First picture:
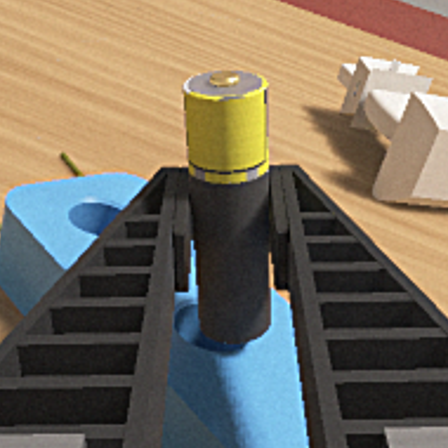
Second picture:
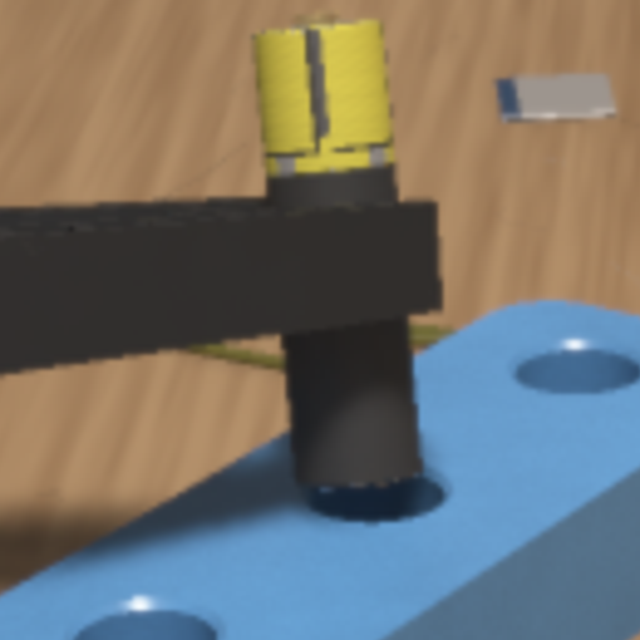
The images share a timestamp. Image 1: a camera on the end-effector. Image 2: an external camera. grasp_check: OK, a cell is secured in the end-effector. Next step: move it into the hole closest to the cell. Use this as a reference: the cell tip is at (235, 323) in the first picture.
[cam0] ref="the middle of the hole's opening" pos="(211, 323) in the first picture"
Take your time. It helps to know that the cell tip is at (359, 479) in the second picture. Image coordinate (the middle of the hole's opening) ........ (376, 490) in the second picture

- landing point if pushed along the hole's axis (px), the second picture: (360, 508)
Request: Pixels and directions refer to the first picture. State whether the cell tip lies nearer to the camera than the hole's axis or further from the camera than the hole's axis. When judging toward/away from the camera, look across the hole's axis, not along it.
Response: nearer
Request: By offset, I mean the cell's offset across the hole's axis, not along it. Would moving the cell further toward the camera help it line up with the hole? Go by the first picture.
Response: No
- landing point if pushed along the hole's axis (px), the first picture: (230, 336)
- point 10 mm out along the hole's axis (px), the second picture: (373, 409)
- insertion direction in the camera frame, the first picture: [-0.26, 0.85, 0.45]
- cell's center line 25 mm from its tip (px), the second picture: (338, 254)
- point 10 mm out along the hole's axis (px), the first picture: (224, 284)
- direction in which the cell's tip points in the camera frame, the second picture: [0.10, 0.99, 0.14]
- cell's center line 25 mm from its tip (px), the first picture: (230, 212)
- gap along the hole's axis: 3.5 mm
